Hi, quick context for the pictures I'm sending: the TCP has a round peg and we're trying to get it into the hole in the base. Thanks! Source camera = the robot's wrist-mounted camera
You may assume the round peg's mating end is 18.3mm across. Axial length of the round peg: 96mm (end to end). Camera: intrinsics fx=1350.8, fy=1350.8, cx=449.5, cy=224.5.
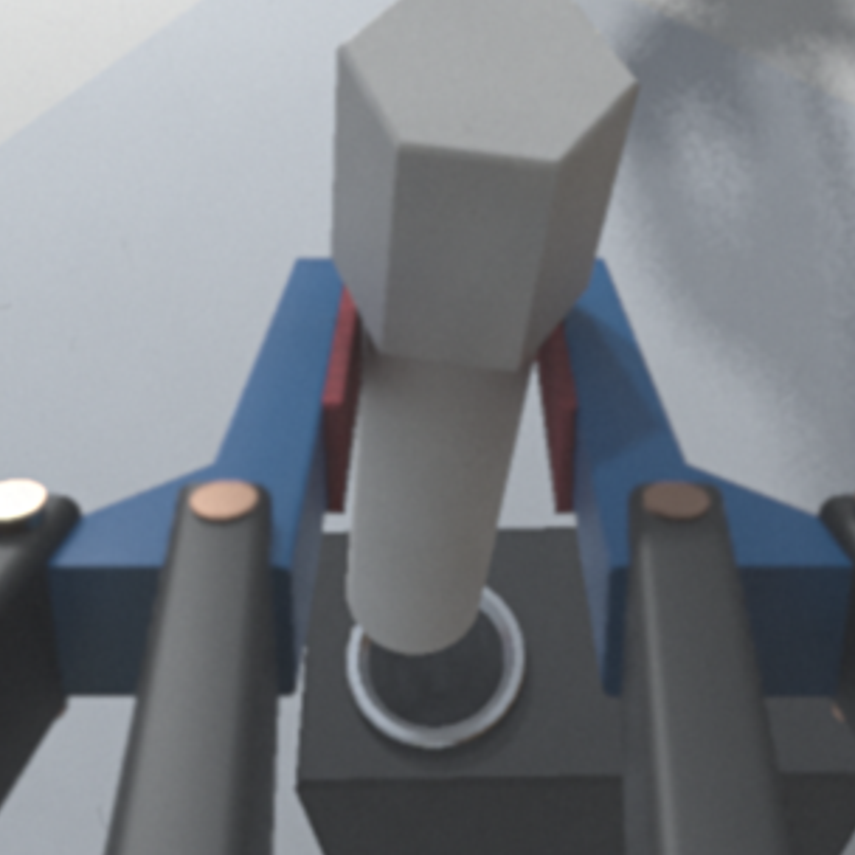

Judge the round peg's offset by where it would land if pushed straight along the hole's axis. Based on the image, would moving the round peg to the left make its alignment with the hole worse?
Yes
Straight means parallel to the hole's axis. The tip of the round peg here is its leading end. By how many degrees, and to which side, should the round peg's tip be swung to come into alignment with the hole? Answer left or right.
8 degrees, right
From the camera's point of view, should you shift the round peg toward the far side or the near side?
The far side
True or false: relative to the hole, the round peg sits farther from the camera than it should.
False
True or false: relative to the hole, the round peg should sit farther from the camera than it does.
True
